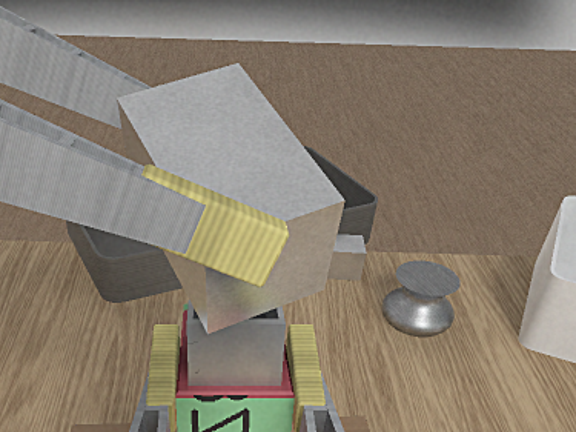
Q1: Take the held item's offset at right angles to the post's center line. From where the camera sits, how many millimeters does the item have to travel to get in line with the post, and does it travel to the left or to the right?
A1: 2 mm, to the right
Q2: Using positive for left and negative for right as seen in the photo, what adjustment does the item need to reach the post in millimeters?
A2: -2 mm
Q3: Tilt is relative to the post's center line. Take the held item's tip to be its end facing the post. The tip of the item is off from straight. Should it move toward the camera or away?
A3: toward
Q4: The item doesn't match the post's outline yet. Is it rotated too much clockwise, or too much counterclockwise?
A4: It's rotated too much counterclockwise.
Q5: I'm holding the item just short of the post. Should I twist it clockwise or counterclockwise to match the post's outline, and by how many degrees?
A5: Clockwise, 24.1 degrees.
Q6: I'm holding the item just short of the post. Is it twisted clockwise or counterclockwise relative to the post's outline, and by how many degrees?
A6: Counterclockwise, 24.1 degrees.
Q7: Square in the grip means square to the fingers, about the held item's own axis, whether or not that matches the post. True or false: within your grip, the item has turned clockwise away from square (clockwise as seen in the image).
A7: False
